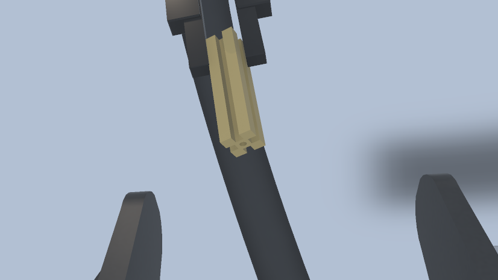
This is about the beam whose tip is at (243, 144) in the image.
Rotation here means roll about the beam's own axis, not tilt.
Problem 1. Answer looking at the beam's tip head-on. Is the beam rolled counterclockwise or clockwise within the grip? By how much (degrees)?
20° counterclockwise

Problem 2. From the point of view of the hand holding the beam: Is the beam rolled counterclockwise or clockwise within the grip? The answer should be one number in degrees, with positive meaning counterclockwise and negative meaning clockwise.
-20

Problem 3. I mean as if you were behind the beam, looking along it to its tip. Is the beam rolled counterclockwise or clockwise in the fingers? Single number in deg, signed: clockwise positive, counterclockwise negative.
20
